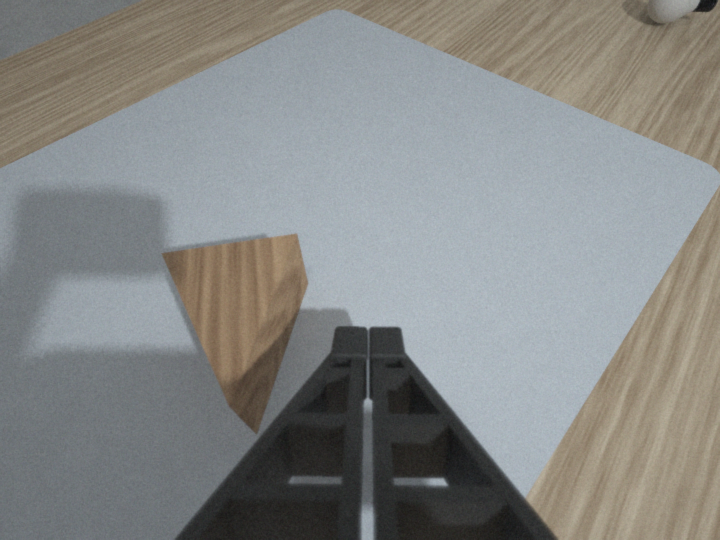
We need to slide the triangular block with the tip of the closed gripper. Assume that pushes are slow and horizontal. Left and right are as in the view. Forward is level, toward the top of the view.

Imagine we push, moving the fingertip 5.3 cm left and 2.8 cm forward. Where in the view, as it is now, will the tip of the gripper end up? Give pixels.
(210, 270)

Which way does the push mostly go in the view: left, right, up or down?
left

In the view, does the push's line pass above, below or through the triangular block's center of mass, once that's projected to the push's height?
Above it

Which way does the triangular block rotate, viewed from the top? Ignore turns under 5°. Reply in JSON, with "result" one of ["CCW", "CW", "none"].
{"result": "CCW"}

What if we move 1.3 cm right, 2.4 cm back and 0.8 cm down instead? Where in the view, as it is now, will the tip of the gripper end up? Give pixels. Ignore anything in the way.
(415, 436)
